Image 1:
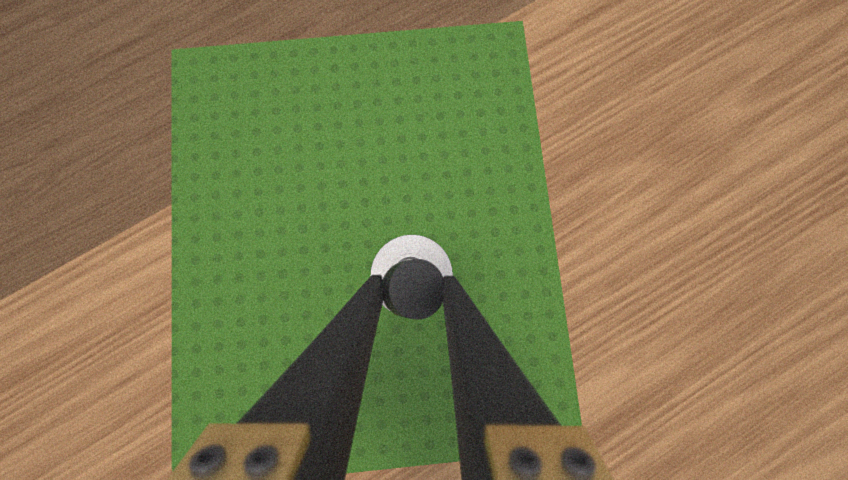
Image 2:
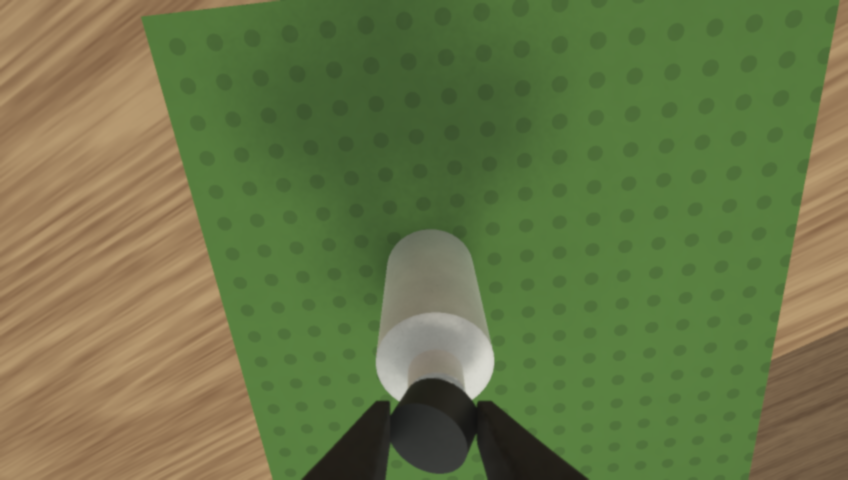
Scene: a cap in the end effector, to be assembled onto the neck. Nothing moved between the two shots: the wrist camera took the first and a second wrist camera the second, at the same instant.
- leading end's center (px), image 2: [440, 411]
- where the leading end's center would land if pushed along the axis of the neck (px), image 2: [439, 379]
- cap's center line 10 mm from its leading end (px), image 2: [430, 431]

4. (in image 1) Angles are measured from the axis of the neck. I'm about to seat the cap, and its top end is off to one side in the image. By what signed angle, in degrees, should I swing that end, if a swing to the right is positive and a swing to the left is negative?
-21.6°

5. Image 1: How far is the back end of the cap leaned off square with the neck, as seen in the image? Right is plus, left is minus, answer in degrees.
21.6°
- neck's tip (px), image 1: [410, 273]

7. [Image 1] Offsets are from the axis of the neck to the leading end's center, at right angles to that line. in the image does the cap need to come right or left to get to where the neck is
right

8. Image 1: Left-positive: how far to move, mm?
-0.8 mm
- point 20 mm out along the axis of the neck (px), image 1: [409, 271]
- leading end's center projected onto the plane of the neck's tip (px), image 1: [409, 289]
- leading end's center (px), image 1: [407, 288]
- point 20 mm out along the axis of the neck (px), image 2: [438, 436]

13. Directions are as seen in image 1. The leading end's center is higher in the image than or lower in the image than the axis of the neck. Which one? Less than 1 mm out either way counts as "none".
lower

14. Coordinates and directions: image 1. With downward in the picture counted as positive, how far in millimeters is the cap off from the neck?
+8.1 mm
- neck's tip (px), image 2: [436, 397]

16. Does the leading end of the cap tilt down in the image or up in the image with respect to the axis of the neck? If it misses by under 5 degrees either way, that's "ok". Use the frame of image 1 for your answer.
ok
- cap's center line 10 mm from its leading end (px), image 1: [415, 288]
